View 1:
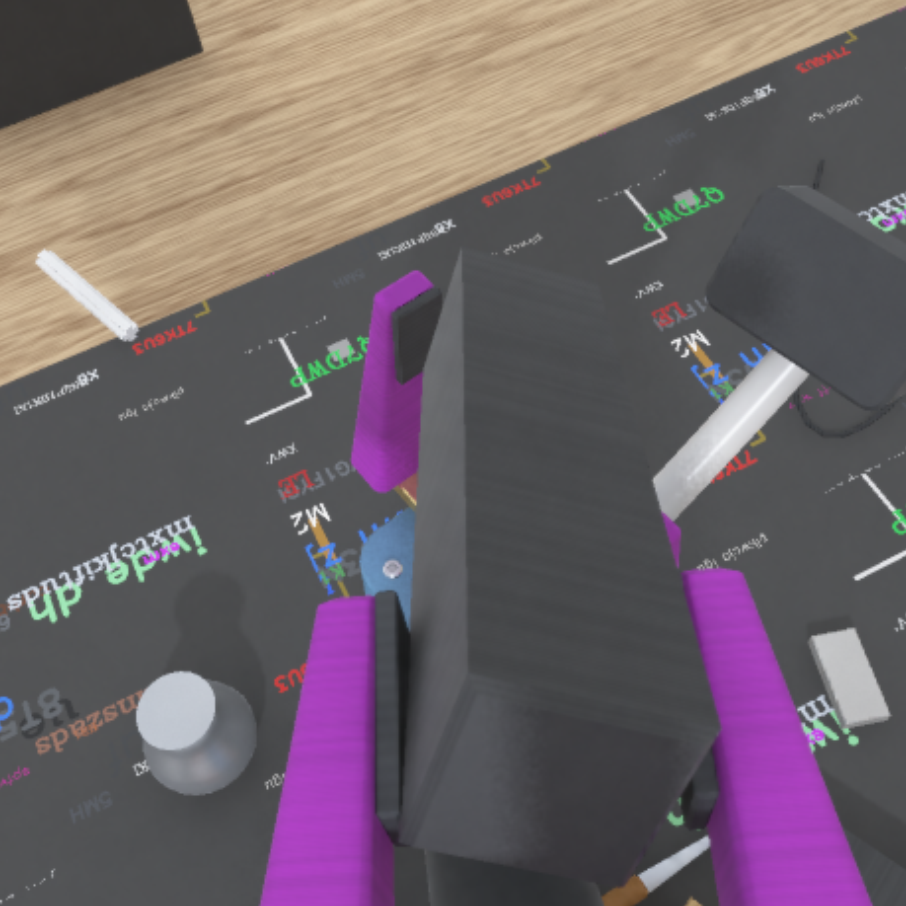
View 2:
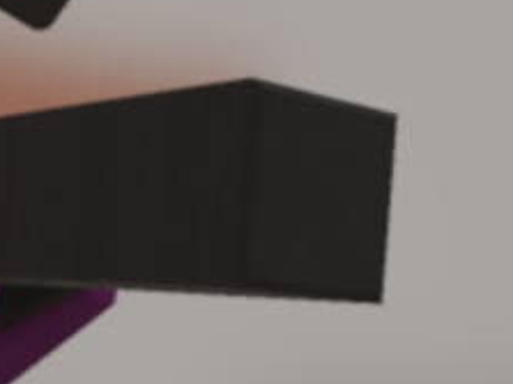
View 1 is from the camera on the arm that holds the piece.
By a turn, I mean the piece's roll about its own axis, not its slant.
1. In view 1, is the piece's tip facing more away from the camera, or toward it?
Away
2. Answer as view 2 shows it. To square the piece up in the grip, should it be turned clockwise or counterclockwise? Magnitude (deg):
22.4° clockwise
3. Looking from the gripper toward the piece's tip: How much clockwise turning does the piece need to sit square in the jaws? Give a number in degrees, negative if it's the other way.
-22.4
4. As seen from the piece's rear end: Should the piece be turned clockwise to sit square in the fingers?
No
